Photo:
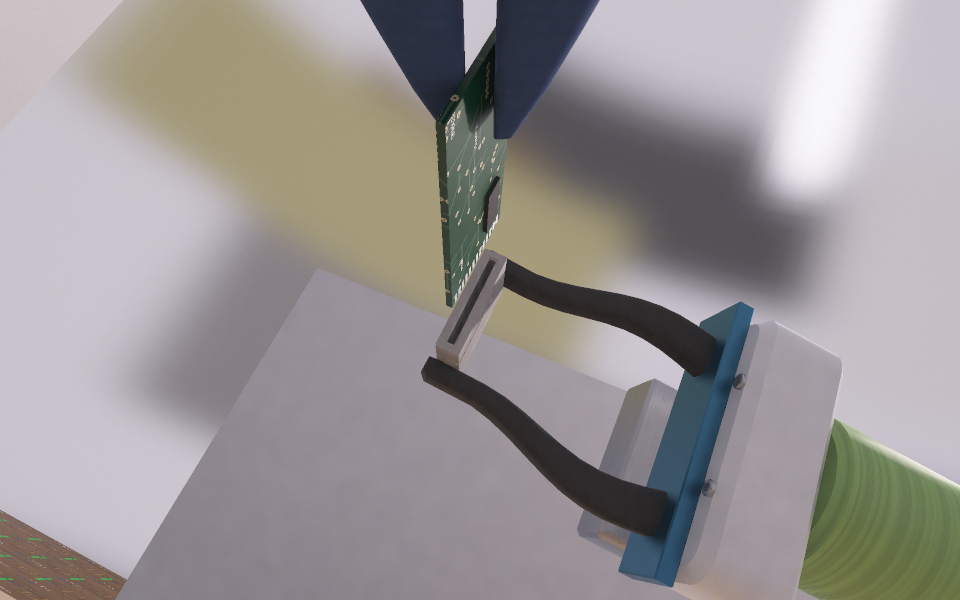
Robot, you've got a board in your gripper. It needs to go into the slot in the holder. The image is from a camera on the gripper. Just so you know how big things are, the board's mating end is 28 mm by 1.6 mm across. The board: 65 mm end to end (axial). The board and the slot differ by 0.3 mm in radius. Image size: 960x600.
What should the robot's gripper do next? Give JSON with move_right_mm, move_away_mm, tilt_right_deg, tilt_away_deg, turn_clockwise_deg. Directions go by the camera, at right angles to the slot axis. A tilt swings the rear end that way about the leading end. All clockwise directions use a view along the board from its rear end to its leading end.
{"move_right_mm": 0.0, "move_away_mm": 0.1, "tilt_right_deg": 0, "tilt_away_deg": 0, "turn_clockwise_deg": 0}

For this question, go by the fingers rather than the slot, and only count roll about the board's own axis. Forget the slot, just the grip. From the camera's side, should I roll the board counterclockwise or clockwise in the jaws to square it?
counterclockwise

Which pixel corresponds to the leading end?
(473, 260)

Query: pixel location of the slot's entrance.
(472, 299)

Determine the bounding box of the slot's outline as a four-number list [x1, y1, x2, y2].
[447, 258, 496, 344]

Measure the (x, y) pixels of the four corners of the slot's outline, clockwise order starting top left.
(489, 258), (496, 261), (454, 344), (447, 341)

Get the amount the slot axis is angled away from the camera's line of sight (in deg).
24°

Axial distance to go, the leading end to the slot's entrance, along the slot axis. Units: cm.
2.4 cm

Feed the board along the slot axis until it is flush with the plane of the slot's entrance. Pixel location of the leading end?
(472, 300)
